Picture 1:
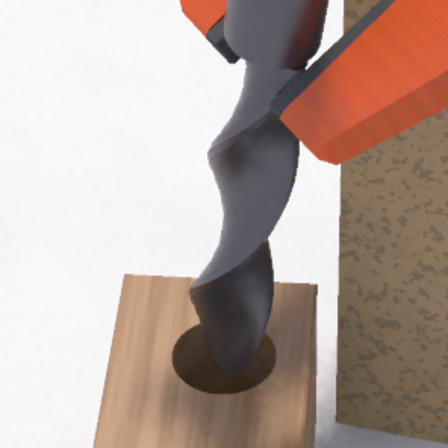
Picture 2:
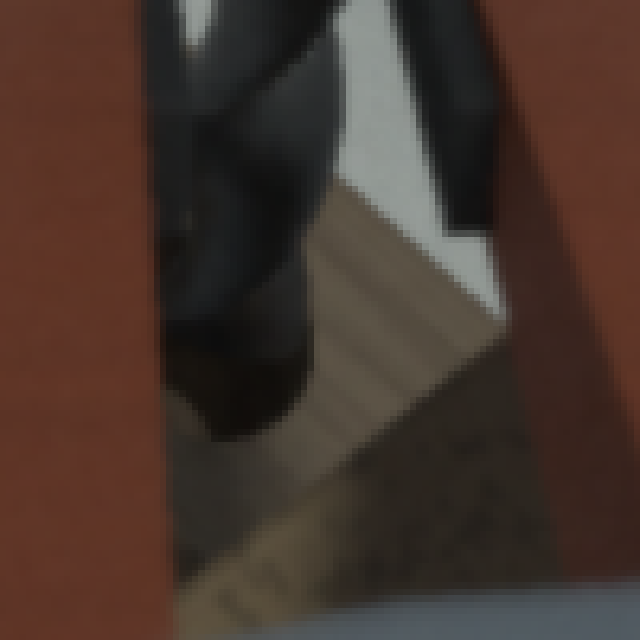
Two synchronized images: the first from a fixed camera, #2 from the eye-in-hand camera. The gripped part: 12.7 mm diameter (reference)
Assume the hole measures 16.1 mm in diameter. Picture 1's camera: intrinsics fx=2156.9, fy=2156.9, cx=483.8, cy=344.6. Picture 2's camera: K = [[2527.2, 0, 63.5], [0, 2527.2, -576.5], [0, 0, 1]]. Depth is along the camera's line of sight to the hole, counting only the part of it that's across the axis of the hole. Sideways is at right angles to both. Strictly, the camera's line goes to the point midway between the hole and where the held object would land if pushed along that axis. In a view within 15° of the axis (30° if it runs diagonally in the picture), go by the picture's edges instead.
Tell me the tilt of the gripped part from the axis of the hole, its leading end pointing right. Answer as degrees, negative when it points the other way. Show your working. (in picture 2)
Leading end at [221, 317]
30 mm back along its center line: [243, 140]
If it were straight, that would be at [326, 140]
The difference has a component of 71.9 px left
At about 15.67 px/mm, that's 71.9 / 15.67 = 4.6 mm
Its tail end leans asin(4.6 / 30) = 9° that way, so its leading end points right
Final answer: 9
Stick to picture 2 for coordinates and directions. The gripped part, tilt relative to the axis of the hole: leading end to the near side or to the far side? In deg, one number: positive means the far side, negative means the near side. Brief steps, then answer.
Leading end at [221, 317]
30 mm back along its center line: [243, 140]
If it were straight, that would be at [326, 140]
The difference has a component of 42.0 px to the near side
At about 13.53 px/mm, that's 42.0 / 13.53 = 3.1 mm
Its tail end leans asin(3.1 / 30) = 6° that way, so its leading end points to the far side
Final answer: 6
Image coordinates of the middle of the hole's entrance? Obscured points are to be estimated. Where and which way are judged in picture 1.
[224, 356]
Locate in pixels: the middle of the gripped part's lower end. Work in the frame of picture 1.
[223, 341]
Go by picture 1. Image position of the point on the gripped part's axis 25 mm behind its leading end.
[239, 241]
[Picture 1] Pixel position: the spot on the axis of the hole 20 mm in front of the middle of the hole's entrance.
[220, 263]
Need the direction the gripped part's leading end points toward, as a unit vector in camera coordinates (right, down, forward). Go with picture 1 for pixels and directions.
[-0.19, 0.58, 0.79]
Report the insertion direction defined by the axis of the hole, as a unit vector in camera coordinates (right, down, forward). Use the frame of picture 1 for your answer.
[-0.06, 0.69, 0.72]
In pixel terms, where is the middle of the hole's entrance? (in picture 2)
[210, 332]
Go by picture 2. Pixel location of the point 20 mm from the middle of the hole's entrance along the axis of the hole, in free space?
[276, 221]
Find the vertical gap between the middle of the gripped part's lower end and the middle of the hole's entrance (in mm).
3.0
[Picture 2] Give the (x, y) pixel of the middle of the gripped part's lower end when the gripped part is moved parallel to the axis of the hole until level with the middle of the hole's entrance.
[212, 333]
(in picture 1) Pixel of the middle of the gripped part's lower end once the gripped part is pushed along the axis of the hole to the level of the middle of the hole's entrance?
[224, 355]
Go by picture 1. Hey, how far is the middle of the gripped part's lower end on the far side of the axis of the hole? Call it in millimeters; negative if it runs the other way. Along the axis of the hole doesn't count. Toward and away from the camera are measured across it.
0.1
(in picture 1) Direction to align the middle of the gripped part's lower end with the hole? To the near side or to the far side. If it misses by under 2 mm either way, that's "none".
none
